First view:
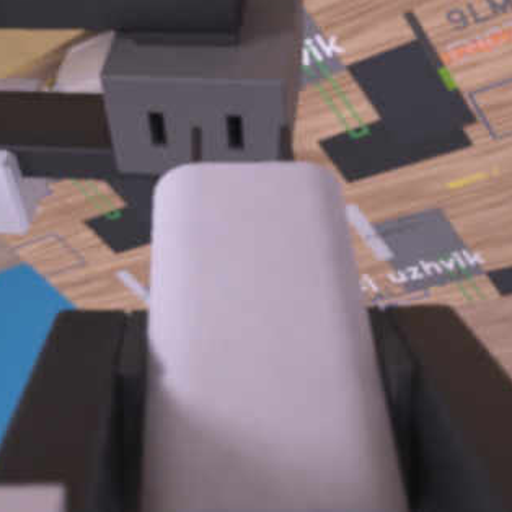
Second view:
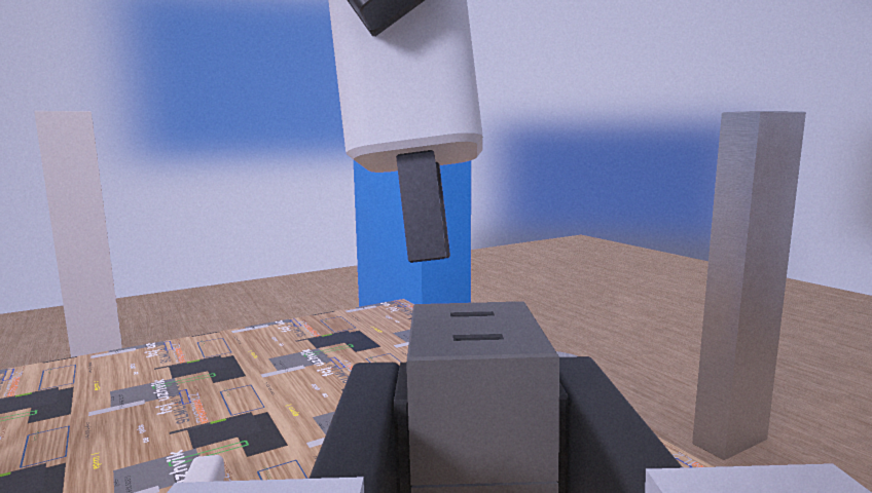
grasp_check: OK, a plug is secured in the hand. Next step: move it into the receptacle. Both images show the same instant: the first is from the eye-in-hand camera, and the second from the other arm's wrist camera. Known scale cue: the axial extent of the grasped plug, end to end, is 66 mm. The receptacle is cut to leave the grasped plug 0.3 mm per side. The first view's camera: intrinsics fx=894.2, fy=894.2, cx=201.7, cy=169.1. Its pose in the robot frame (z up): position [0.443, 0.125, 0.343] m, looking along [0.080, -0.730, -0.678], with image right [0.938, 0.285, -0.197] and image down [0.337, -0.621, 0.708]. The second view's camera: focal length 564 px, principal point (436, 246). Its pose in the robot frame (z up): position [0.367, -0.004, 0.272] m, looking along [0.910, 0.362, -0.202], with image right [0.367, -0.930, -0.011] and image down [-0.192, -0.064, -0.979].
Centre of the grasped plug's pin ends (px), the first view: (239, 141)
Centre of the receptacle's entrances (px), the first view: (196, 131)
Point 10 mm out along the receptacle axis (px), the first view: (185, 175)
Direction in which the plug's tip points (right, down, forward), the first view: [-0.01, -0.63, 0.78]
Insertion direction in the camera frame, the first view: [0.16, -0.70, 0.70]
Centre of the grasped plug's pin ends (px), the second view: (431, 260)
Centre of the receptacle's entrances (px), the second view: (474, 324)
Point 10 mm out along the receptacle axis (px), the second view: (474, 265)
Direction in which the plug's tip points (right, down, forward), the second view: [0.12, 0.99, -0.02]
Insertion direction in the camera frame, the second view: [0.03, 0.99, 0.16]
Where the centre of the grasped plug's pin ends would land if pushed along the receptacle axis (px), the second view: (432, 311)
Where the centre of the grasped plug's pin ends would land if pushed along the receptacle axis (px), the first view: (247, 100)
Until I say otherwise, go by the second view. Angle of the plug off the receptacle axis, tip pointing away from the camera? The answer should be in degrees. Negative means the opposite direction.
-10
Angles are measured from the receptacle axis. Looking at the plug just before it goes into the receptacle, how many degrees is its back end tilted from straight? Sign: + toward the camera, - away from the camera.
-10°
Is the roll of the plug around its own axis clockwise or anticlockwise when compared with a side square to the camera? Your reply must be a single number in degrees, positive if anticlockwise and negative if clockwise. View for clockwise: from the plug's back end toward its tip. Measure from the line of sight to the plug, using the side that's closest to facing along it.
-5
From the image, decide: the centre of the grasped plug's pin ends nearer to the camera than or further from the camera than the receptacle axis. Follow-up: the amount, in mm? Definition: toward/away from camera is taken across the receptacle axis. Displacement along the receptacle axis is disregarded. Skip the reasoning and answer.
8 mm further
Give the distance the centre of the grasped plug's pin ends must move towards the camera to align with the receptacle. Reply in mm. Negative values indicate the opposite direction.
8
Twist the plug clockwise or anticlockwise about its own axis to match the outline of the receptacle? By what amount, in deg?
4° anticlockwise
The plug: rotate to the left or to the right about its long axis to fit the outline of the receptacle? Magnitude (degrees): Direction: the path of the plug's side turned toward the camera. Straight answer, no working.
4° right
